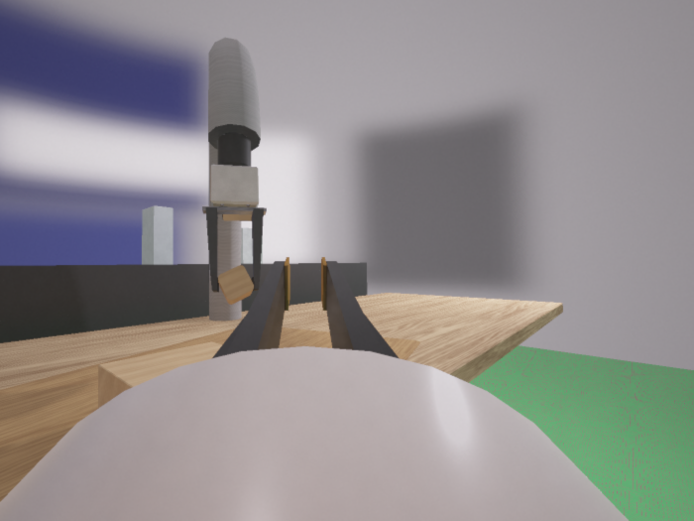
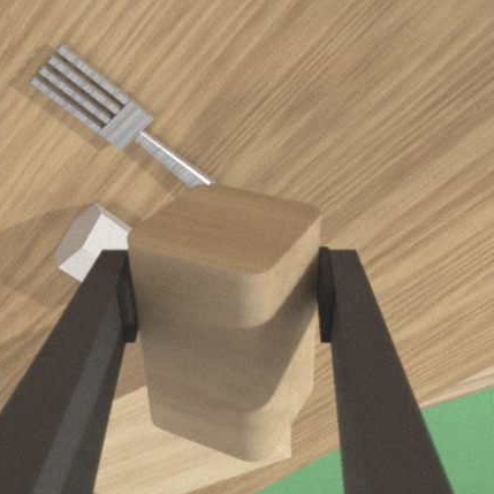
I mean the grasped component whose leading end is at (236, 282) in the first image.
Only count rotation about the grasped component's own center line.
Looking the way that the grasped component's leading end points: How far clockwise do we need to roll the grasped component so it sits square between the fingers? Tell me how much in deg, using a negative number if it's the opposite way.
-26
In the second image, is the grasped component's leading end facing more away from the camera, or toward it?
Away
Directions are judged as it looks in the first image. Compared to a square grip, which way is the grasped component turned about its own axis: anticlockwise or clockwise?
Anticlockwise
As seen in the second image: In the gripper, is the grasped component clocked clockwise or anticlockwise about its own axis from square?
Clockwise
